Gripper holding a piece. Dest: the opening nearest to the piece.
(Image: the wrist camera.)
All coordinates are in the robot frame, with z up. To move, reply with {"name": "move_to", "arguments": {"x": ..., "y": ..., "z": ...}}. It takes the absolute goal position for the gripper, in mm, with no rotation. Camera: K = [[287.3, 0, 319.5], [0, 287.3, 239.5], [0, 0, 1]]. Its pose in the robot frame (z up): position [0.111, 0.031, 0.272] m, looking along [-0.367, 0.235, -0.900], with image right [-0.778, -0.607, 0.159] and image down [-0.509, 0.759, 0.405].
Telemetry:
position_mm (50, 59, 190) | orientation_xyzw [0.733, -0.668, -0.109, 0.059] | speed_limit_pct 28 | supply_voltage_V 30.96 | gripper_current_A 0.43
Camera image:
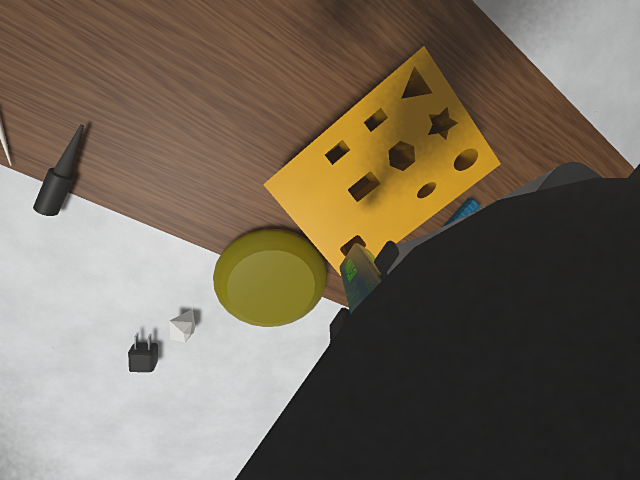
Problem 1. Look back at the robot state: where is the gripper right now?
(50, 59, 190)

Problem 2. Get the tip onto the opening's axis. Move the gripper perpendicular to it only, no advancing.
{"name": "move_to", "arguments": {"x": 39, "y": 63, "z": 193}}

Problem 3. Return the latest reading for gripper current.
0.43 A

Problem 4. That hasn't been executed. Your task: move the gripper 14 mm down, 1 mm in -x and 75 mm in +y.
{"name": "move_to", "arguments": {"x": 49, "y": 134, "z": 176}}
